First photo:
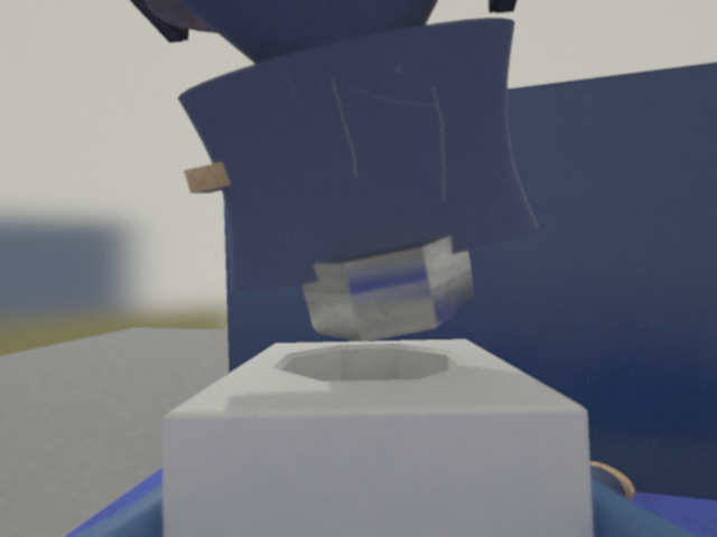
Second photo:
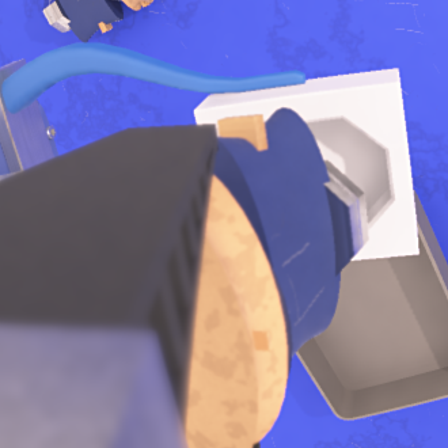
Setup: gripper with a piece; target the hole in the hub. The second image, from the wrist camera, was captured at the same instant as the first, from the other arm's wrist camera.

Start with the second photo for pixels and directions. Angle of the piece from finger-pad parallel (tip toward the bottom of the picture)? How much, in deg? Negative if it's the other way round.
10.3
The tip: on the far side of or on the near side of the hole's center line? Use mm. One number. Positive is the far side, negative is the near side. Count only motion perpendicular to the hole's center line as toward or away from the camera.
5.2
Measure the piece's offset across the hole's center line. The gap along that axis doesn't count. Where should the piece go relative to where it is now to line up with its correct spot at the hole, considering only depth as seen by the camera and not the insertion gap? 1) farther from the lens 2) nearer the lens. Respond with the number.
2
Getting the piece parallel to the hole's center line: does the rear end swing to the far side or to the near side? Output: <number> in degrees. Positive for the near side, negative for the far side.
-4.0
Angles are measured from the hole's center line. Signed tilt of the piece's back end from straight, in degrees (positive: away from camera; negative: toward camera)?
-4.0°
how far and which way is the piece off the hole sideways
0.6 mm left
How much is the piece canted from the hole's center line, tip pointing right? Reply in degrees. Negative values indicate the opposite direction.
16.4
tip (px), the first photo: [391, 309]
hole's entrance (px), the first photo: [369, 358]
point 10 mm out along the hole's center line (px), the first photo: [368, 307]
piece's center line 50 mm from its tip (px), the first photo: [335, 25]
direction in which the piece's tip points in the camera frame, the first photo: [0.20, 0.96, 0.19]
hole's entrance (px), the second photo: [325, 182]
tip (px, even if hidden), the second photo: [314, 214]
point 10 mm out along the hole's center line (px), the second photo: [321, 198]
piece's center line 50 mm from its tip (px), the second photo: [212, 296]
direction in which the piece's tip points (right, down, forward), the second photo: [0.34, -0.30, 0.89]
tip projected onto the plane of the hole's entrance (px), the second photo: [319, 198]
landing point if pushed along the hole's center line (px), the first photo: [393, 360]
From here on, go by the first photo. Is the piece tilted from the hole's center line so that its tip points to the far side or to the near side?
far side
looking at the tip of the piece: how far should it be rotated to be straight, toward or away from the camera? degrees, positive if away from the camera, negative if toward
-13.9°
